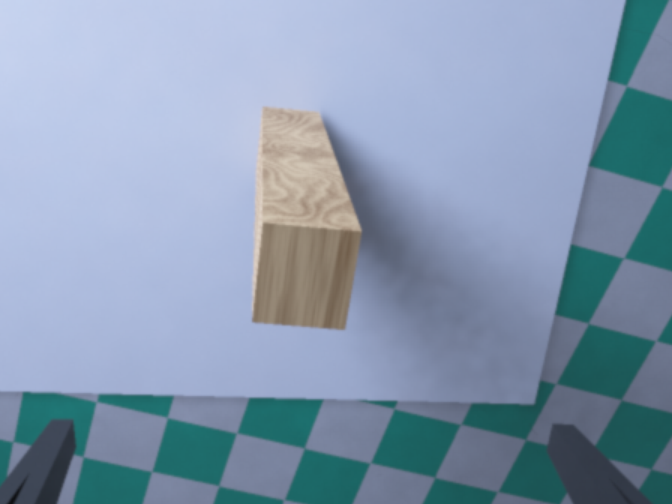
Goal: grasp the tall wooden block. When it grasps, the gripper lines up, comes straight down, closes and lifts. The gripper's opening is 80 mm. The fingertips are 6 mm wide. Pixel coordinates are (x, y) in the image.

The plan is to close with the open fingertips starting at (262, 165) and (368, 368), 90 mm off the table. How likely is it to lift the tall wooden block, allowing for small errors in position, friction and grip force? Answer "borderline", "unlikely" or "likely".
borderline
